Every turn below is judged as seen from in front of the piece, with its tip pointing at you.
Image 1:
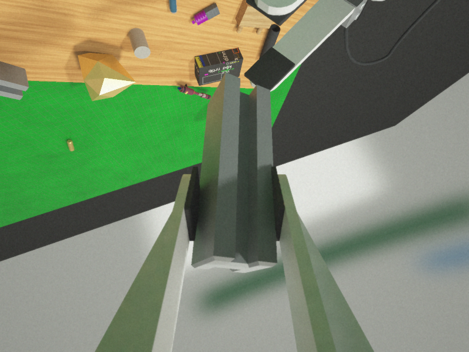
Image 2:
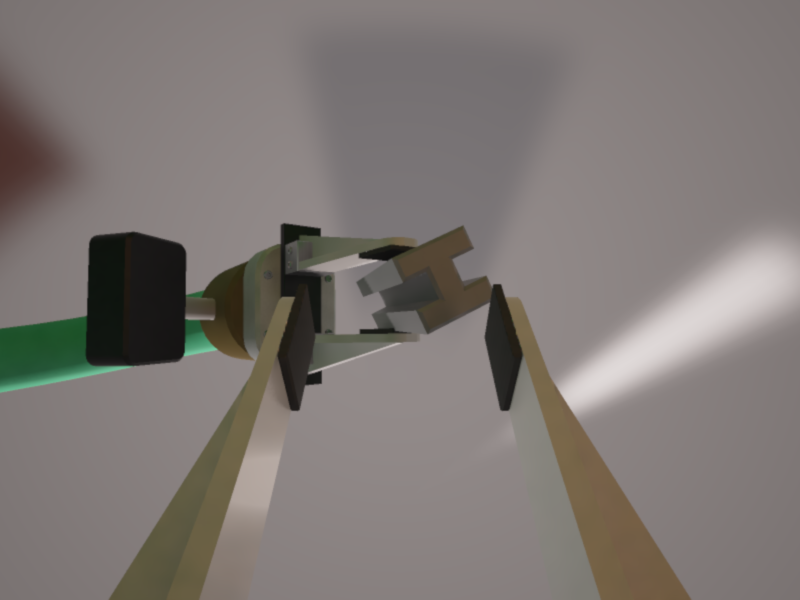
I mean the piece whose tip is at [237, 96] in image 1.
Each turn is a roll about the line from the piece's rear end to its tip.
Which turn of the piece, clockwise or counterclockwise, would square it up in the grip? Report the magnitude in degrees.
Clockwise, 25.2 degrees
